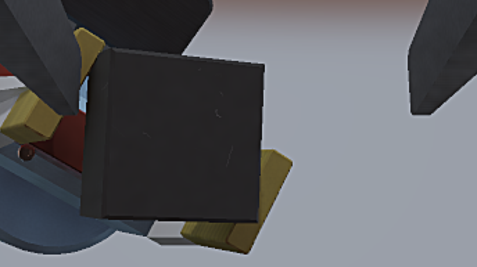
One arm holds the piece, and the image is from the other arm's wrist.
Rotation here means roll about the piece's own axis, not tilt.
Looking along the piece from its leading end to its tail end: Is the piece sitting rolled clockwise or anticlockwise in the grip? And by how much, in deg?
anticlockwise, 26.5°
